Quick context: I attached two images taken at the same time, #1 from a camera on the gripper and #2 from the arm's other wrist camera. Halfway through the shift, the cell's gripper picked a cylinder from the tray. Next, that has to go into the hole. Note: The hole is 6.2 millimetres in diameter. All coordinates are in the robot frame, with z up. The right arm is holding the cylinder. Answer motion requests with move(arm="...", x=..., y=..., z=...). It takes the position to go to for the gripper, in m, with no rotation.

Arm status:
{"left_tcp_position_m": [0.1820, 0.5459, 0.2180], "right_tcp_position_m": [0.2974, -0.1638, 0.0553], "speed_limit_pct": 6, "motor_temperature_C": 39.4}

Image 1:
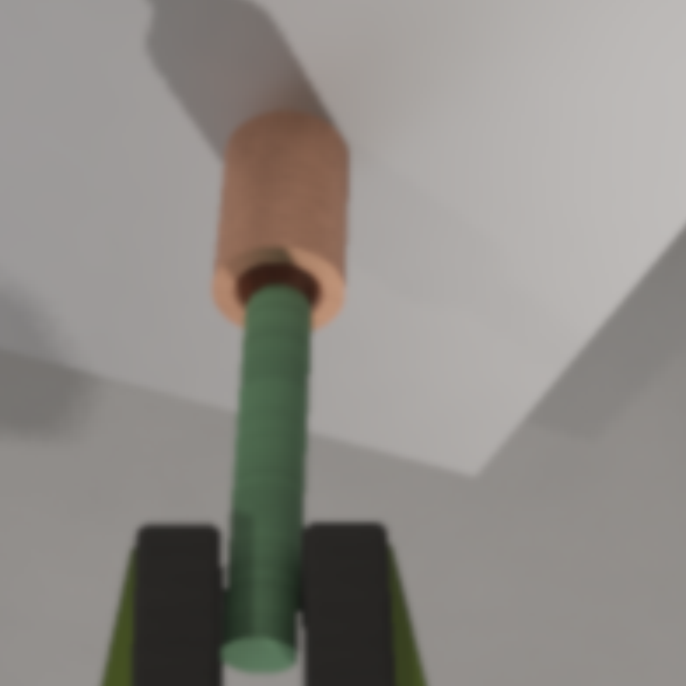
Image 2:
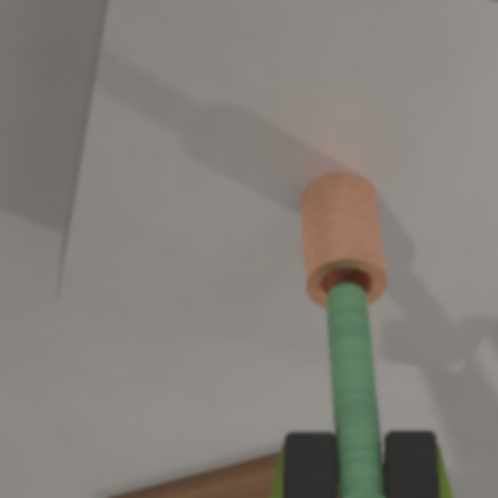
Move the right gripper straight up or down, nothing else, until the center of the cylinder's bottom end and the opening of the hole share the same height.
move(arm="right", x=0.2974, y=-0.1638, z=0.0551)
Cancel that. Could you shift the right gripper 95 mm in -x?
move(arm="right", x=0.2024, y=-0.1638, z=0.0553)
